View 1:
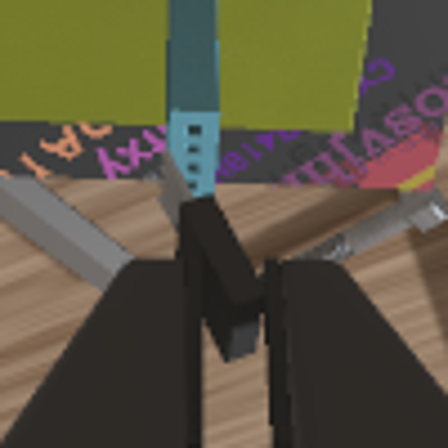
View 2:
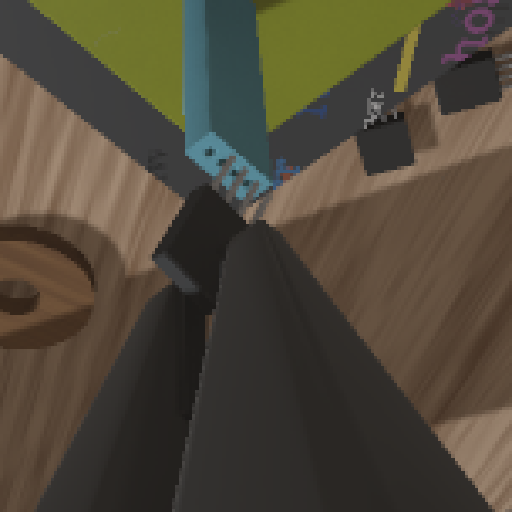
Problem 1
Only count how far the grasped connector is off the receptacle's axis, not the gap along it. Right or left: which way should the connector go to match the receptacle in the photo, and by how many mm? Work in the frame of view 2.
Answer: Left, 2.9 mm

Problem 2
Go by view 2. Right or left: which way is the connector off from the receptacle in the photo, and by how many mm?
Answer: Right, 2.9 mm

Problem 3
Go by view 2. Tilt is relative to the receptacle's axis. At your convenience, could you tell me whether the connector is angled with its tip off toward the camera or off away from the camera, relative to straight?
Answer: Toward

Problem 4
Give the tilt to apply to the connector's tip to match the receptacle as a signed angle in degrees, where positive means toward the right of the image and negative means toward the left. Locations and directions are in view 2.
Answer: -26.7°

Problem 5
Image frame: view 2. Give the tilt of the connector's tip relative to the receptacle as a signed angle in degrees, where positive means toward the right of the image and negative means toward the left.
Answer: +26.7°

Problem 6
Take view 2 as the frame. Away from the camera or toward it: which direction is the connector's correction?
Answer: Away from the camera.

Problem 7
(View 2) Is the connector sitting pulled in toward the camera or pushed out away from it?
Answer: Pulled in toward the camera, 1.3 mm.
